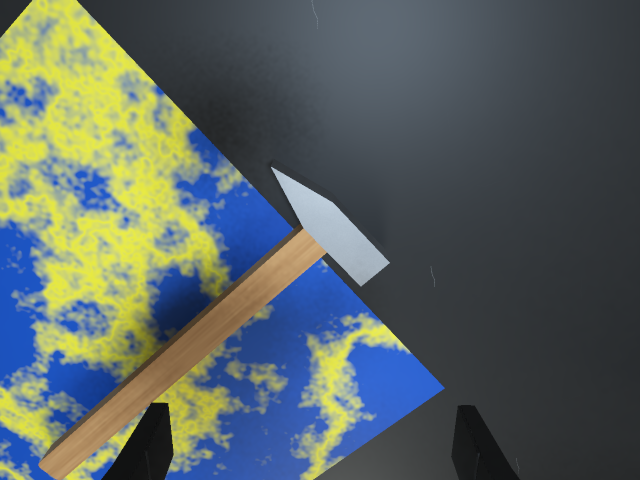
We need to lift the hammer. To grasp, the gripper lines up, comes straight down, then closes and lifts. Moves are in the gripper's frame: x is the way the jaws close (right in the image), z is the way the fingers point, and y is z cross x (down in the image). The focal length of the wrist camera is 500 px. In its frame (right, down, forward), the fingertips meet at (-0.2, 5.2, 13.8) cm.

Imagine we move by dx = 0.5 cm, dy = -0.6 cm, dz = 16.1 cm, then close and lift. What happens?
It's held firmly, and lifts cleanly.

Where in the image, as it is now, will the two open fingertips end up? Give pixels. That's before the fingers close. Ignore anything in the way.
(255, 226) and (391, 227)
